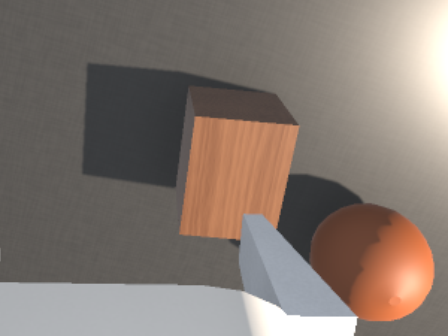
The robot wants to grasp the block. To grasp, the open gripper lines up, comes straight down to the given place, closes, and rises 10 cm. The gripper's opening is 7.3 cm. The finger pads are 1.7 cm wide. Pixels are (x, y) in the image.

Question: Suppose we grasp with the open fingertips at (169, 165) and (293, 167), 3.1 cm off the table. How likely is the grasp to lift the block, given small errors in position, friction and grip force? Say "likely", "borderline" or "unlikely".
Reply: likely
